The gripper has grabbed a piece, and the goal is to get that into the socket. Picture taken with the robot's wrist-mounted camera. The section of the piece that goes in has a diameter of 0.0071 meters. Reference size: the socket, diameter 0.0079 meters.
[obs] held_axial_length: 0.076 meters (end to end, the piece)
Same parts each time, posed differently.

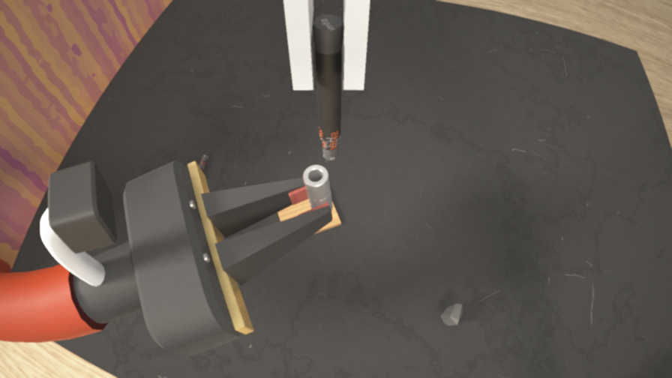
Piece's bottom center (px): (330, 154)
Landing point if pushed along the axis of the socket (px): (332, 173)

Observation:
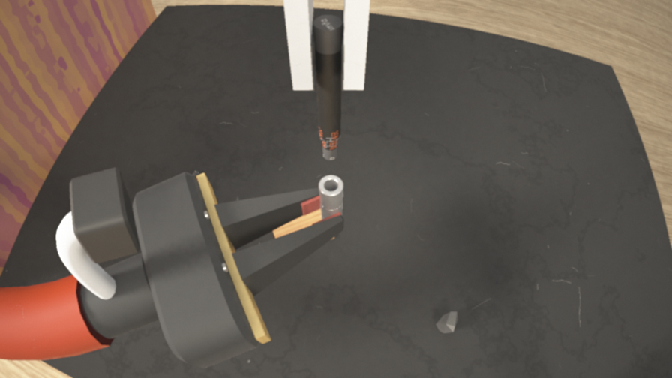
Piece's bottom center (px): (330, 154)
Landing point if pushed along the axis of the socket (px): (331, 185)

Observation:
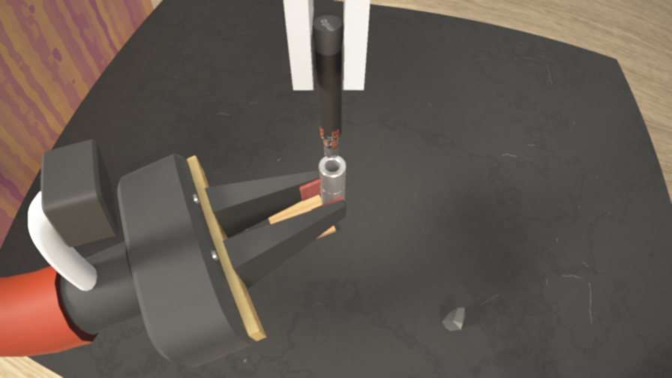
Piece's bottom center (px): (331, 153)
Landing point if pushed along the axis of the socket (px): (331, 160)

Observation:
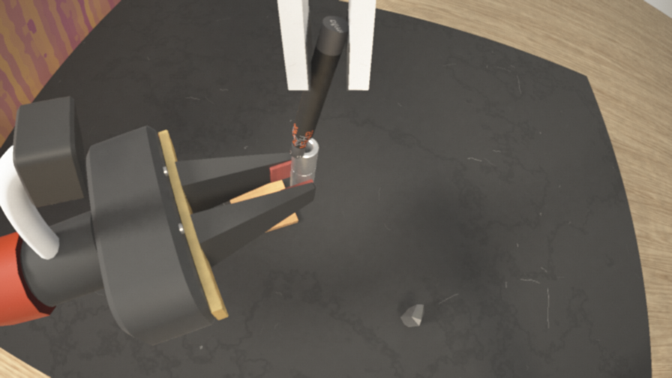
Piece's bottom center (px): (297, 152)
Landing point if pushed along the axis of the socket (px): (296, 155)
